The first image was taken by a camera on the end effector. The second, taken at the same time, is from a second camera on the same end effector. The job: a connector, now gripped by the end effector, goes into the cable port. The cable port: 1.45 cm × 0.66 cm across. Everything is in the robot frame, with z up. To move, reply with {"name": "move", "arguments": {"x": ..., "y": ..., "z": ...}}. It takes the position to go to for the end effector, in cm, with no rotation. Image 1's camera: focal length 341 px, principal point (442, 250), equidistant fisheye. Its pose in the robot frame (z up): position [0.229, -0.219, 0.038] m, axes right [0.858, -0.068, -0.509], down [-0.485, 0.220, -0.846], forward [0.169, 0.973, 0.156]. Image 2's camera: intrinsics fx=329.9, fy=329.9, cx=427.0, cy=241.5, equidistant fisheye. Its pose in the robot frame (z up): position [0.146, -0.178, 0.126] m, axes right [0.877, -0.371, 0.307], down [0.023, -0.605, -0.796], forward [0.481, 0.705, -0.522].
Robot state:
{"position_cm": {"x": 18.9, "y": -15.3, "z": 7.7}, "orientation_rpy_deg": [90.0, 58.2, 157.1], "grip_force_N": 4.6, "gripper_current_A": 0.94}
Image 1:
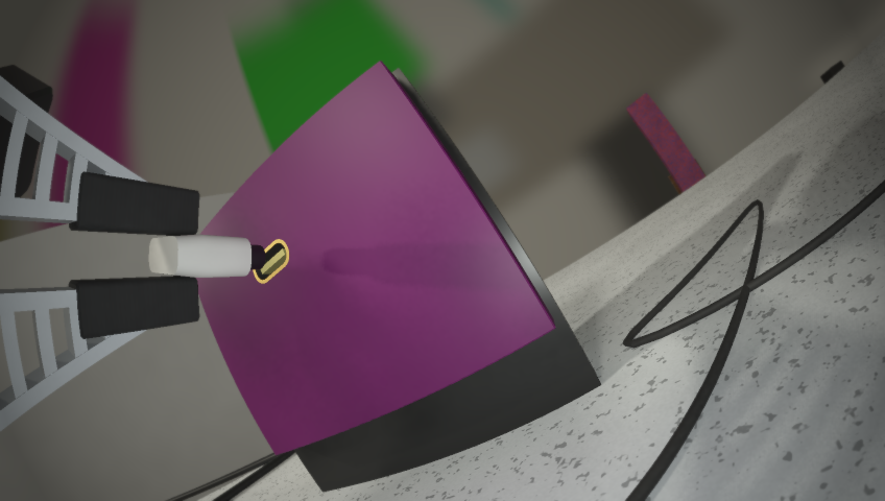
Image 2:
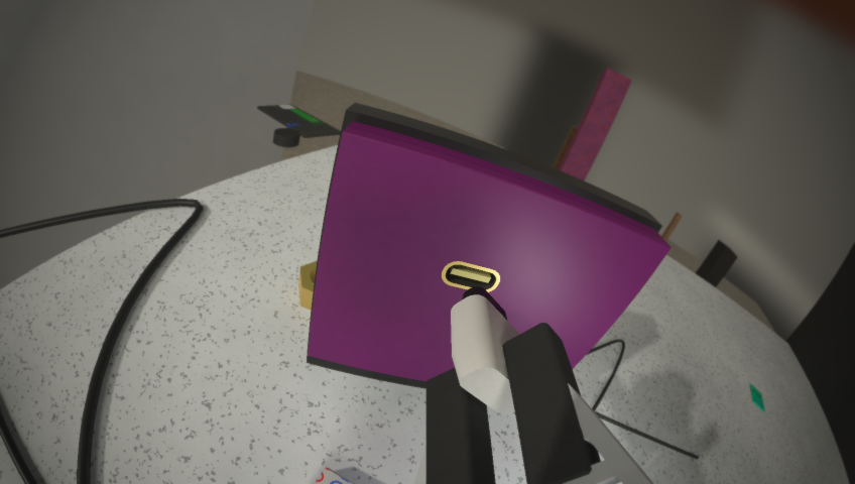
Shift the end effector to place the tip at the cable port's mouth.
{"name": "move", "arguments": {"x": 19.1, "y": -14.2, "z": 7.7}}
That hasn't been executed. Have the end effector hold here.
{"name": "move", "arguments": {"x": 18.9, "y": -15.3, "z": 7.7}}
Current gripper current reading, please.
0.94 A
